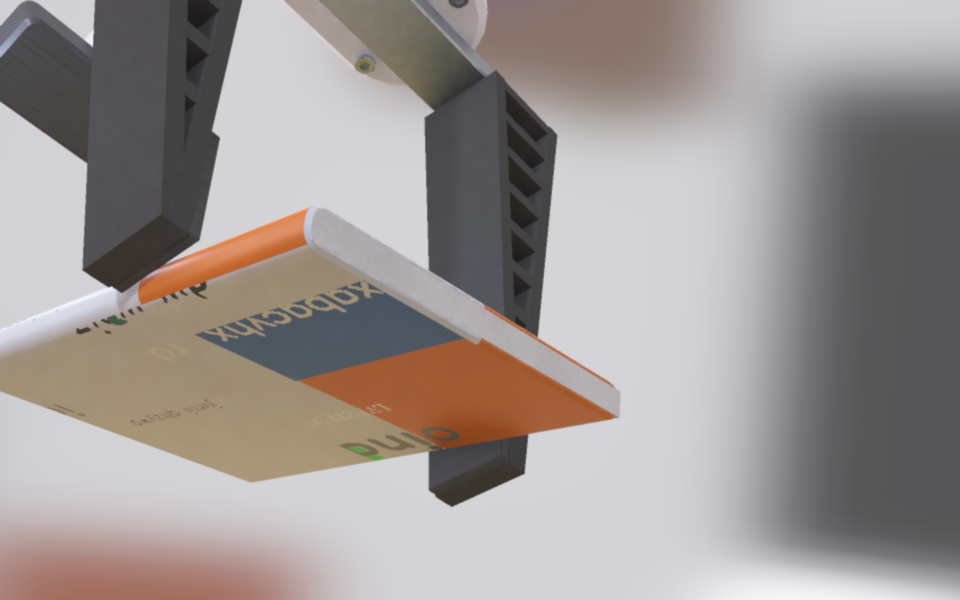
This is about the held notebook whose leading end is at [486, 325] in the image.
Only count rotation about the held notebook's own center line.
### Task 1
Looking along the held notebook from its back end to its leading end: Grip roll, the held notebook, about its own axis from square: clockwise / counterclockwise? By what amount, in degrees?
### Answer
clockwise, 8°

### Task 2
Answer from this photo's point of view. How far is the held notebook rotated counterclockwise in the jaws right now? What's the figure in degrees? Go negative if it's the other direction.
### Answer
8
